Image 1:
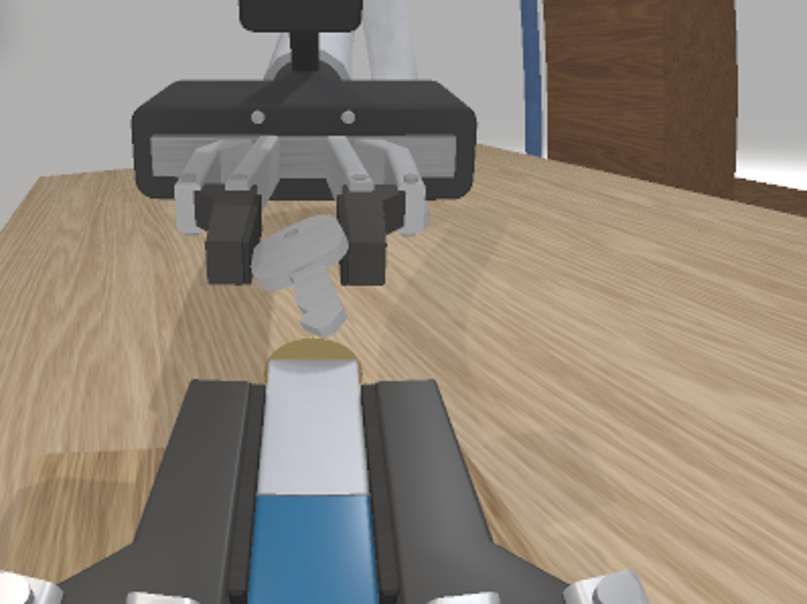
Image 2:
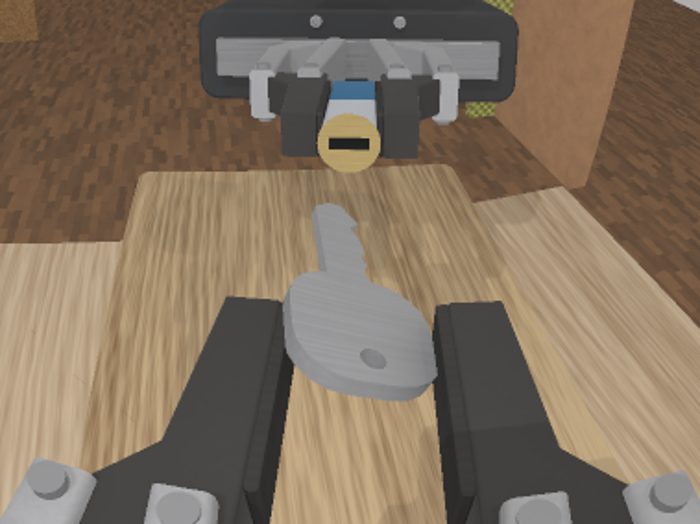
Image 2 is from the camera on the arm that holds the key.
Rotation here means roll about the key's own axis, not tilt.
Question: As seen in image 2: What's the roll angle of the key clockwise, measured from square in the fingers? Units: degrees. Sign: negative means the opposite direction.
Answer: 24
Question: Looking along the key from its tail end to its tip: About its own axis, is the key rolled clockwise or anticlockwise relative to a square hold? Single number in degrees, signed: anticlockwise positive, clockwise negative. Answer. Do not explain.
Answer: -24
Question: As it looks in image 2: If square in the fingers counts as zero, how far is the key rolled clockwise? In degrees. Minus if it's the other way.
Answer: 24
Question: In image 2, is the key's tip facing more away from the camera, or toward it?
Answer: away
